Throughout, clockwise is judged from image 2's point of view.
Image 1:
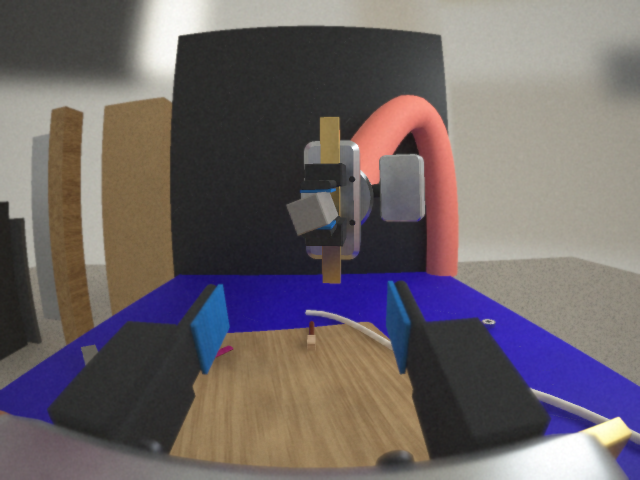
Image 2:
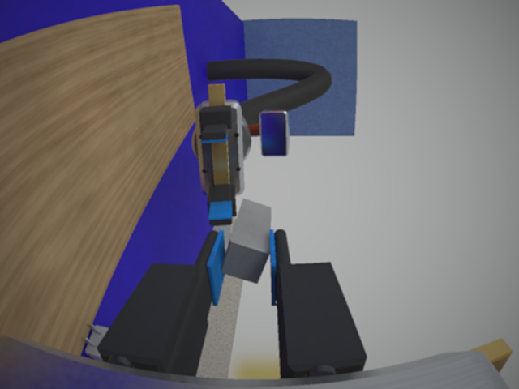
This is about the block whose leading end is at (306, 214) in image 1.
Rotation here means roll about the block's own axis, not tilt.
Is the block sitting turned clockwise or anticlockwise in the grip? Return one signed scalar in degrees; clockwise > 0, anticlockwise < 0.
20
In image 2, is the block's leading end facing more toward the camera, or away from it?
Away
